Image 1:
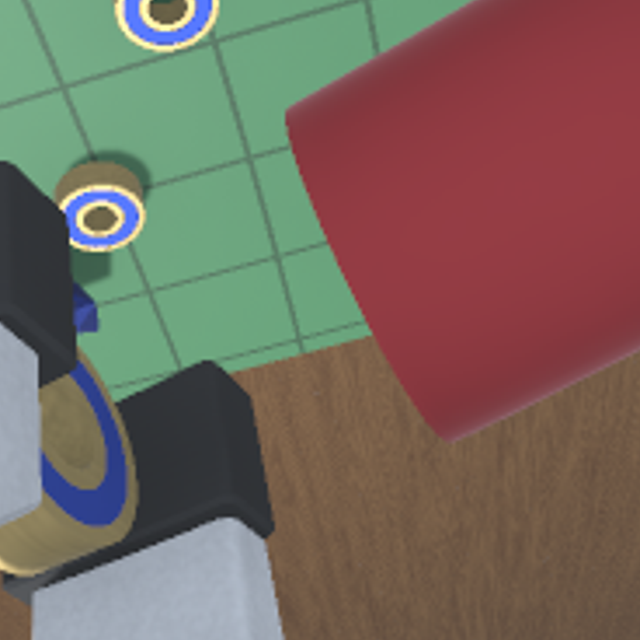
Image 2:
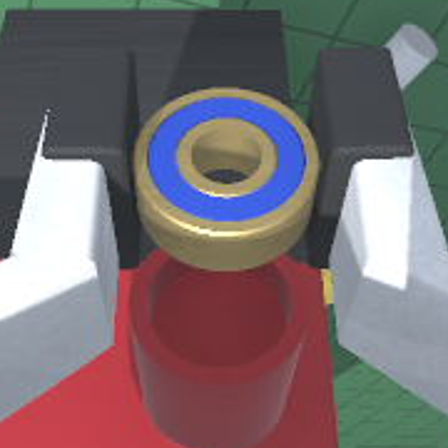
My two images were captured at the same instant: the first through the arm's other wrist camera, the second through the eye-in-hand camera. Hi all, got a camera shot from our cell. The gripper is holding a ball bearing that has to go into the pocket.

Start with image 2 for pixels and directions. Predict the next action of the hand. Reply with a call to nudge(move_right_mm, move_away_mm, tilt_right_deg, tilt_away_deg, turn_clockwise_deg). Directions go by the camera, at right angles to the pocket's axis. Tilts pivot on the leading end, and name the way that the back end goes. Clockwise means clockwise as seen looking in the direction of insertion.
nudge(0.1, -0.1, 0, 0, 0)
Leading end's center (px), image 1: (66, 424)
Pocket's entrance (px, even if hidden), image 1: (377, 271)
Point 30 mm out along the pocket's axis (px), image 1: (38, 437)
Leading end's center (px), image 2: (224, 195)
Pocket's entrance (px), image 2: (219, 302)
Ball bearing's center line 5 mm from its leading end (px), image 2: (225, 169)
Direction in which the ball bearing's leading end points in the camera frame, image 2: [0.00, 0.74, 0.68]
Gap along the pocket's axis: 27.3 mm
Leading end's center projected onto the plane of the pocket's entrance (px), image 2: (218, 301)
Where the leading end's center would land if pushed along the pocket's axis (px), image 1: (377, 270)
